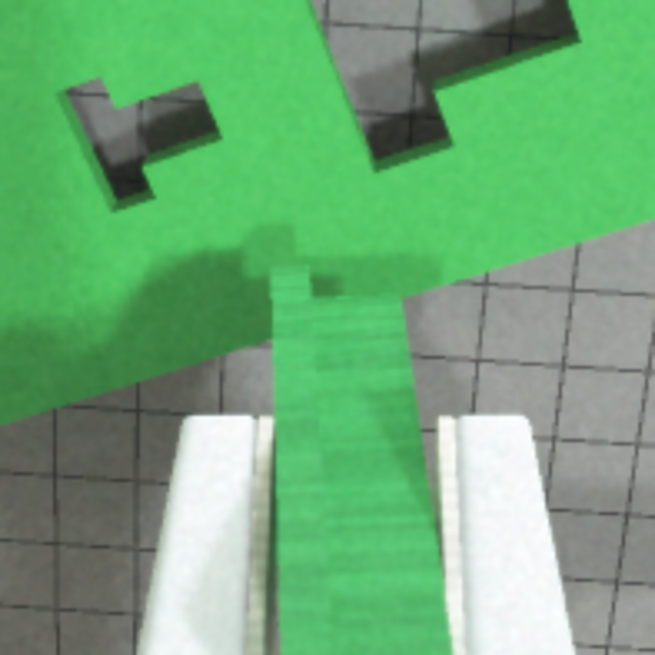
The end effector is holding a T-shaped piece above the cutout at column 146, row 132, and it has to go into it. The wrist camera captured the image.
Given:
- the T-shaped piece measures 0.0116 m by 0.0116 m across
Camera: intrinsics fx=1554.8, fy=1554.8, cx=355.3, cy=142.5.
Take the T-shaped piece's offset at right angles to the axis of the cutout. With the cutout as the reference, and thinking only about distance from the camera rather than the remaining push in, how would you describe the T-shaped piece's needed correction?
Closer to the camera
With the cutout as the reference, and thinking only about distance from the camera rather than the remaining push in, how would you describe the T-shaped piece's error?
Further from the camera than the target
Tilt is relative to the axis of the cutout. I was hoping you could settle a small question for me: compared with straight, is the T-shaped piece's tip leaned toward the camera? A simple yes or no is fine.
Yes
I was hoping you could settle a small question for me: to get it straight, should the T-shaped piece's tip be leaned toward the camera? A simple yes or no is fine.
No
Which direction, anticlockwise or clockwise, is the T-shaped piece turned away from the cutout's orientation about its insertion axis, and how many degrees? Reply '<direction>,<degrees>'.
clockwise,20
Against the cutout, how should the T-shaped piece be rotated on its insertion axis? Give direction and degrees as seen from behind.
Anticlockwise 20°
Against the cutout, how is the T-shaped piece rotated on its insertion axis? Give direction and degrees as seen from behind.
Clockwise 20°
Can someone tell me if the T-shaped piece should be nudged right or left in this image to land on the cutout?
It should be nudged left.
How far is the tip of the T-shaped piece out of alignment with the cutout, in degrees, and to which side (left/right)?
7 degrees, left
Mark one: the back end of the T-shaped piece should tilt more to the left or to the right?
left
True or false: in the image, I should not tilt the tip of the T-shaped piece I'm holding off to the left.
True
